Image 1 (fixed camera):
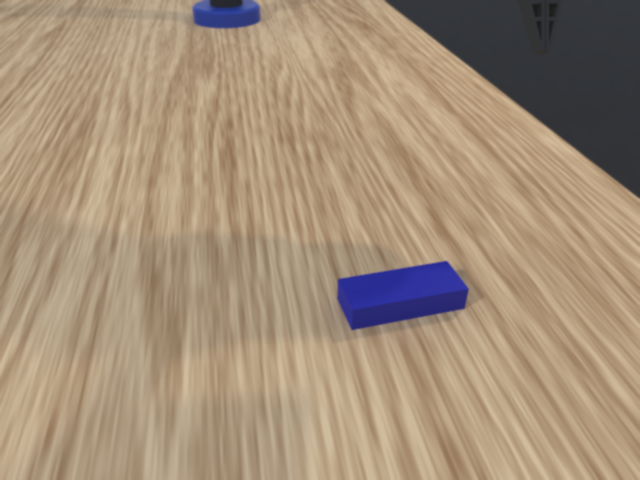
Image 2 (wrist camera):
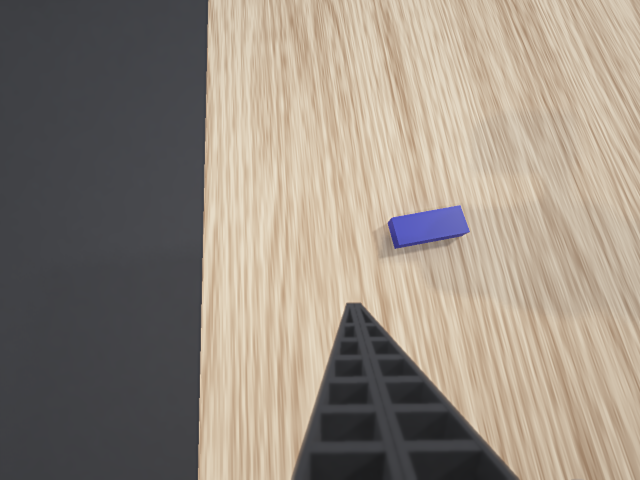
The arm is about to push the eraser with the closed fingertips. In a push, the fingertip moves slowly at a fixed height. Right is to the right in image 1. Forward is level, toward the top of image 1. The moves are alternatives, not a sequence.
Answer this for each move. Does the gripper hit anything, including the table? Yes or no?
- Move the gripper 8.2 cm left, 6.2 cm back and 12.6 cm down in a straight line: Yes
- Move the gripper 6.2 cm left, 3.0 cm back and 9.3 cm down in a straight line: No
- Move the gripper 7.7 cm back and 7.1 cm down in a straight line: No
